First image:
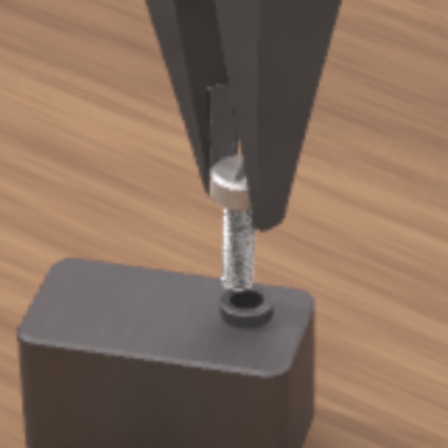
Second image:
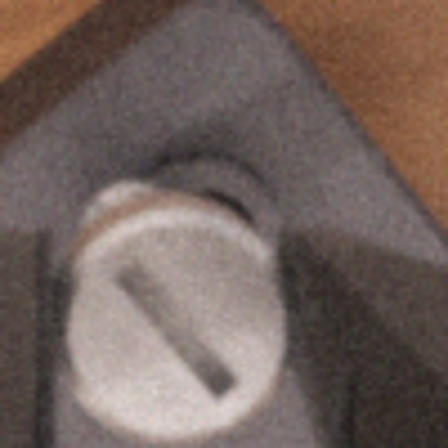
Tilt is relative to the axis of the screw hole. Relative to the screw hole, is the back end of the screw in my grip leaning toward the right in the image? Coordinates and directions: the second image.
Yes
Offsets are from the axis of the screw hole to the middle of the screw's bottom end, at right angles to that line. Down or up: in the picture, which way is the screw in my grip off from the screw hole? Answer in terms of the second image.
up
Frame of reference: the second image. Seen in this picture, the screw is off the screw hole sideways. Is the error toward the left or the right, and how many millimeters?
Toward the left, 5.7 mm
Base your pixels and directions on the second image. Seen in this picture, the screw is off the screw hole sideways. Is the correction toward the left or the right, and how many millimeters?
Toward the right, 5.7 mm
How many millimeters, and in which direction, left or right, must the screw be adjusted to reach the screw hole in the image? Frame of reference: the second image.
5.7 mm, right
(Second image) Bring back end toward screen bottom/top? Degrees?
Toward screen bottom, 2°
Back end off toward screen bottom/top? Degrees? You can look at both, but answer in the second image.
Toward screen top, 2°
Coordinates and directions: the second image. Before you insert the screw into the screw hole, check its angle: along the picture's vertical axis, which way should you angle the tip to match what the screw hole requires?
Up
